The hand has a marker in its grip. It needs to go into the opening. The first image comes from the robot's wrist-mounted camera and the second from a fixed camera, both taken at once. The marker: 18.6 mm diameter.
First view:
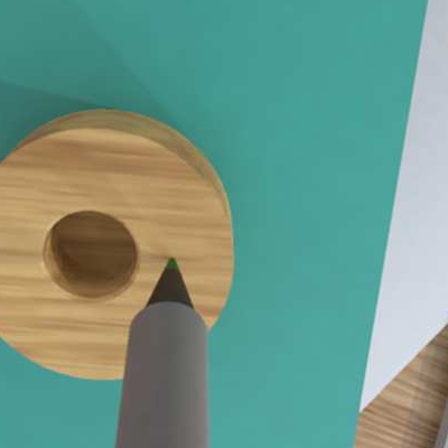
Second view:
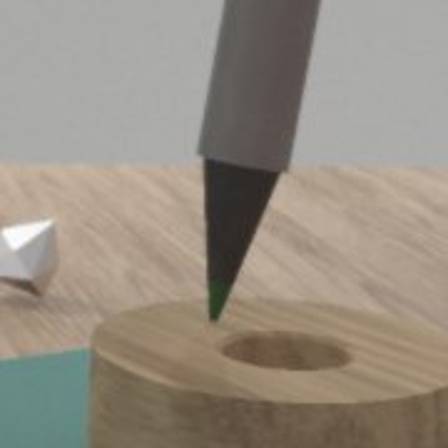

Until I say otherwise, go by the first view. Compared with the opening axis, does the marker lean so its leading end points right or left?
left
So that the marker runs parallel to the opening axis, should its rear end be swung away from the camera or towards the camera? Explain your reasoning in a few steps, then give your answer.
Leading end at (172, 260)
50 mm back along its center line: (165, 384)
If it were straight, that would be at (161, 350)
The difference has a component of 34.7 px away from the camera
At about 4.13 px/mm, that's 34.7 / 4.13 = 8.4 mm
Its rear end leans asin(8.4 / 50) = 10° that way, so its leading end points towards the camera
Final answer: towards
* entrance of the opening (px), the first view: (89, 256)
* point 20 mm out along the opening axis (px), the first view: (78, 286)
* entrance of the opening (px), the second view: (287, 350)
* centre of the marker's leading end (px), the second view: (213, 320)
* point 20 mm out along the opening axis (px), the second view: (294, 250)
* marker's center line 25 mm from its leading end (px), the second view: (235, 198)
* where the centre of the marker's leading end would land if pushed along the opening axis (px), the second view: (213, 322)
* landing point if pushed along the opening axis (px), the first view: (172, 260)
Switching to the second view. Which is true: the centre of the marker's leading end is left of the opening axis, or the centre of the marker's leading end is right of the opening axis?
left
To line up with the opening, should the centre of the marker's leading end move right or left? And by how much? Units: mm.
14.8 mm right
